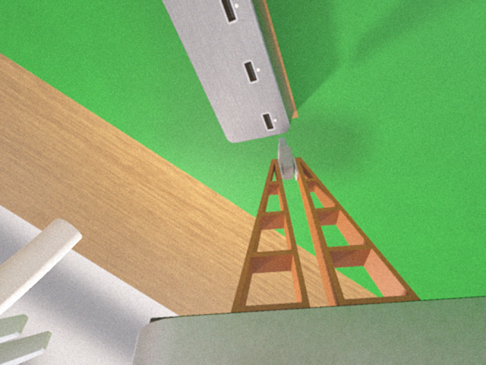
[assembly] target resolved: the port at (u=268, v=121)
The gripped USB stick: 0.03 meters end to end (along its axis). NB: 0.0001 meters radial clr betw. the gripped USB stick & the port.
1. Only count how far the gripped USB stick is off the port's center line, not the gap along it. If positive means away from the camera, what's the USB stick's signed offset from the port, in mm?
+9 mm
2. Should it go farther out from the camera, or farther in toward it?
Farther in toward the camera, 9 mm.
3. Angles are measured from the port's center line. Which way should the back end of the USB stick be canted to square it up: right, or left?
It should be canted left.
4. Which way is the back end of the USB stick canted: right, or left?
It's canted right.
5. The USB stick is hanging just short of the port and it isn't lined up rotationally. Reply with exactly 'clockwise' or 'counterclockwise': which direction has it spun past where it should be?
clockwise
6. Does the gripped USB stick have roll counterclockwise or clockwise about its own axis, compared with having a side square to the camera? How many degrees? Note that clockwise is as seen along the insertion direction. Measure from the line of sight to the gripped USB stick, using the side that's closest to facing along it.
Clockwise, 12°
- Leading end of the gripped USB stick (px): (281, 144)
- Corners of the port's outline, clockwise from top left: (262, 114), (268, 113), (273, 128), (267, 129)
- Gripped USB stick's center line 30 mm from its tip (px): (288, 172)
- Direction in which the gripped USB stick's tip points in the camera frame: [-0.04, -0.69, 0.73]
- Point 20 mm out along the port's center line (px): (262, 136)
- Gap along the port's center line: 8 mm
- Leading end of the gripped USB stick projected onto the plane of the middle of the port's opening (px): (283, 138)
